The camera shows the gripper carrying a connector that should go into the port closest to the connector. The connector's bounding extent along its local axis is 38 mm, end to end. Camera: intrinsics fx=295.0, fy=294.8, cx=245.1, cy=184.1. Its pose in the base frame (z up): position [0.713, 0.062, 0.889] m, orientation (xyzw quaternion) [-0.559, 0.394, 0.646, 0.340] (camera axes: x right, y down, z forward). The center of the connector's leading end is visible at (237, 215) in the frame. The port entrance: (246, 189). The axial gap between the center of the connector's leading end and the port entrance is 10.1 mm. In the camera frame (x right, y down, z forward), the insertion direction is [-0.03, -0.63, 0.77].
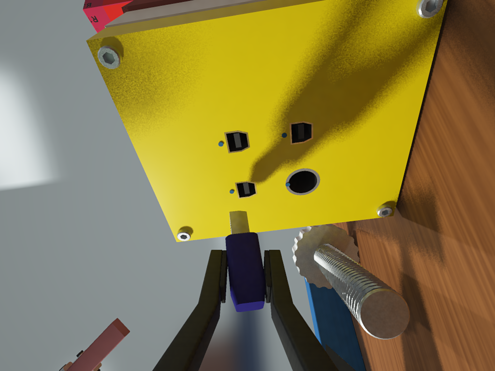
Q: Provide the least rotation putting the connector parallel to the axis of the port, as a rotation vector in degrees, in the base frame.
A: [-4, 1, 15]

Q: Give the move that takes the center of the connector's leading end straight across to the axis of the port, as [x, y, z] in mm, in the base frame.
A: [5.1, -1.1, -4.8]

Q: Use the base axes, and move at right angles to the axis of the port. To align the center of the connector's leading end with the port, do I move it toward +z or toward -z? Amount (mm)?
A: -z, 5 mm

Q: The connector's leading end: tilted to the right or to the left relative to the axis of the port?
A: Left

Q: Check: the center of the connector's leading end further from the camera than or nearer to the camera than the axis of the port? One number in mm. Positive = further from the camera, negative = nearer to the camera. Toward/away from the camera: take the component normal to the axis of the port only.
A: 6

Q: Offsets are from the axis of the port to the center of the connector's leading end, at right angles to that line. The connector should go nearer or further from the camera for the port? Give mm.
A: Nearer, 6 mm.

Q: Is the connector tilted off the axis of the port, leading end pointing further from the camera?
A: No

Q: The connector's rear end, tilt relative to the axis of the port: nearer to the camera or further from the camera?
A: Further

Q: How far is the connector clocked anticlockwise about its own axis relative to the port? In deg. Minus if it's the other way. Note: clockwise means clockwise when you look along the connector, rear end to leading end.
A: -8

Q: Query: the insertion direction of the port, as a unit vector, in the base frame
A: [0.21, 0.98, 0.00]

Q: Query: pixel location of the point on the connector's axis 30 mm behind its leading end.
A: (247, 285)

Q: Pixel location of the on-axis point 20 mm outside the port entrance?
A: (248, 222)

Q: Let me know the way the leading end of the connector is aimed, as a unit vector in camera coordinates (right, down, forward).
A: [-0.13, -0.80, 0.59]

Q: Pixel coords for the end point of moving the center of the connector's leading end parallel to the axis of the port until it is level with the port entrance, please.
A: (237, 199)

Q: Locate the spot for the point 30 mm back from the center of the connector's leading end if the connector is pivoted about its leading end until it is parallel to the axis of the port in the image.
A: (239, 276)

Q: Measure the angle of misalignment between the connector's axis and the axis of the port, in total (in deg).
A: 15°
